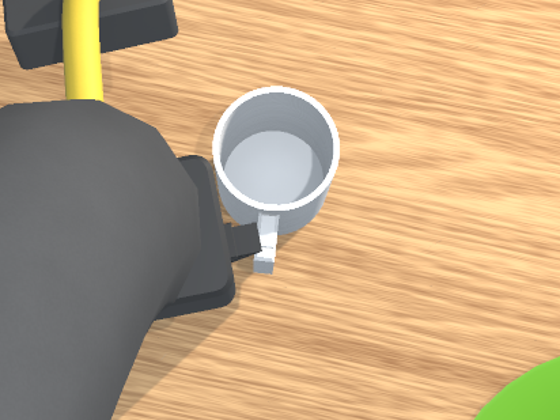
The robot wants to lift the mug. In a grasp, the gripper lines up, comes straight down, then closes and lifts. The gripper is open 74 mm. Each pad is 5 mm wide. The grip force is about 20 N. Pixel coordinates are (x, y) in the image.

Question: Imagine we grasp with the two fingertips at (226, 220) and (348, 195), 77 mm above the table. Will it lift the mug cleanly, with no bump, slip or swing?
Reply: Yes
